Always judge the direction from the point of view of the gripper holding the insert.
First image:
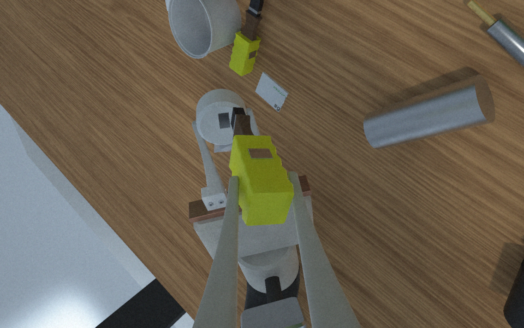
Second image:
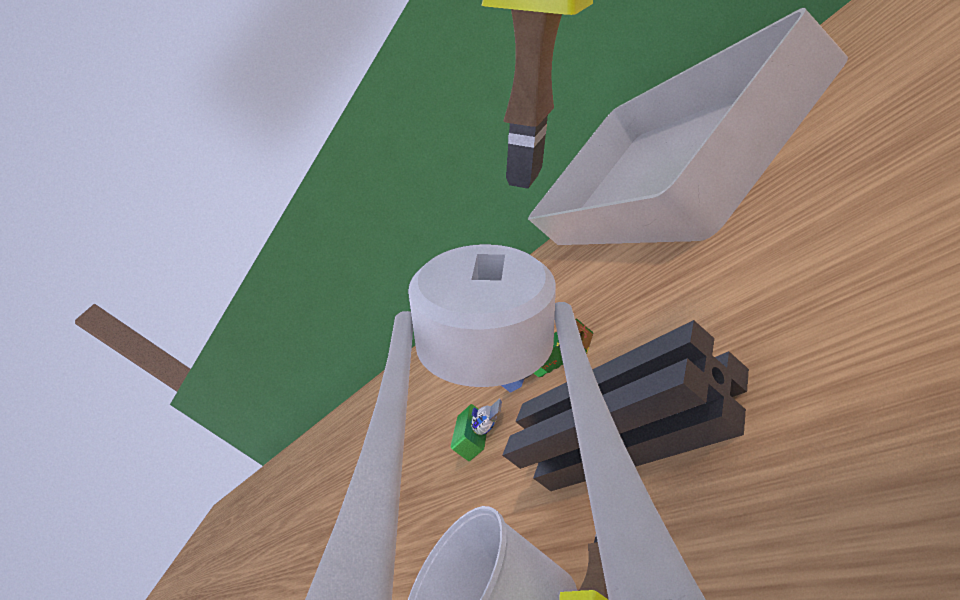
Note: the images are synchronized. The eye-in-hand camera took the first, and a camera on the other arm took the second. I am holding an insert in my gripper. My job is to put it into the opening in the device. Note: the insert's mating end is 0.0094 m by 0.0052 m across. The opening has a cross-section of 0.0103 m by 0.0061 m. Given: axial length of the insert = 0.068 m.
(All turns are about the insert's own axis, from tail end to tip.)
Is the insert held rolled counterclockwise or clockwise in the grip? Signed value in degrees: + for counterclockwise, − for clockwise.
-14.4
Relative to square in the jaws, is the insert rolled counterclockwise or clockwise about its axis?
Clockwise
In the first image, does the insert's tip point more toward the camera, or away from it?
Away
